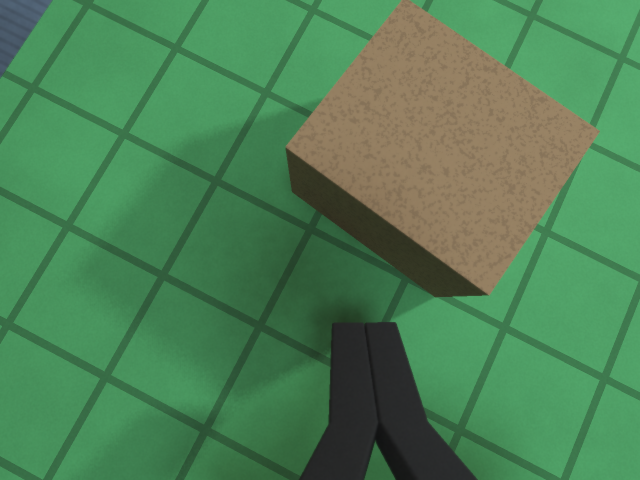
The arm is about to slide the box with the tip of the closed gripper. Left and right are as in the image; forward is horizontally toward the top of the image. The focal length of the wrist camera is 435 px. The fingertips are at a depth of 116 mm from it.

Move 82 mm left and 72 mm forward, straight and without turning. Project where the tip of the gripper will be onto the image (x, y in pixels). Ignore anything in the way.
(72, 75)

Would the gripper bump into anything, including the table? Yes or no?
No

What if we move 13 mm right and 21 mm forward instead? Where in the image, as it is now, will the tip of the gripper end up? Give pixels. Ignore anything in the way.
(409, 257)
